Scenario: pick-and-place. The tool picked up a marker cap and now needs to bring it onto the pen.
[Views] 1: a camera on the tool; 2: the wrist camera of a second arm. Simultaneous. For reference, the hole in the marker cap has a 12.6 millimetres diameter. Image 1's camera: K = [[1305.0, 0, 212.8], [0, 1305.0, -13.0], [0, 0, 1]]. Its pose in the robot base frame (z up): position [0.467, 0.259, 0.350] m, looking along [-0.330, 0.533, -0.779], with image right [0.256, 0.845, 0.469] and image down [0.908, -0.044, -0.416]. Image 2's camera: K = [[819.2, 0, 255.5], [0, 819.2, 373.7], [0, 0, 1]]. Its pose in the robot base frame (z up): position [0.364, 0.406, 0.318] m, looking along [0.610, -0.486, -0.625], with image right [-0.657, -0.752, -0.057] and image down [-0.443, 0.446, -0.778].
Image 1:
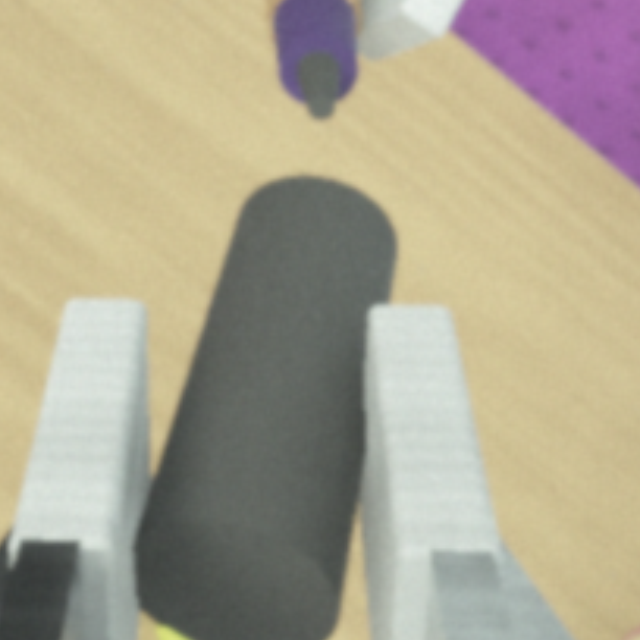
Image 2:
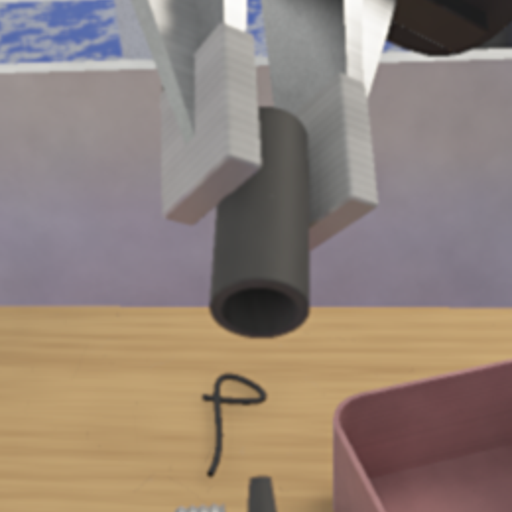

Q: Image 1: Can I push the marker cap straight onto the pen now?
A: No. Tilt the marker cap's back end 12 deg right and 8 deg towards the camera, pivoting on its leading end. Move the marker cap 1.5 mm right. Then push it straight on.
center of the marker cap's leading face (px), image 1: x=316, y=237
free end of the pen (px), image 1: x=321, y=108
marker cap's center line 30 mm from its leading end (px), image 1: x=257, y=484
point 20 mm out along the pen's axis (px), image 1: x=328, y=196
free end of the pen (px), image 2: x=260, y=478
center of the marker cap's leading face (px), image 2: x=259, y=311
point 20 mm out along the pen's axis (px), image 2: x=254, y=353
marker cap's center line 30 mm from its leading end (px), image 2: x=263, y=178
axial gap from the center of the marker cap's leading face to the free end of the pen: 27.6 mm
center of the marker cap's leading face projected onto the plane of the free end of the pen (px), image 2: x=268, y=478
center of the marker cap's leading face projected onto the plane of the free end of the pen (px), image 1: x=308, y=109
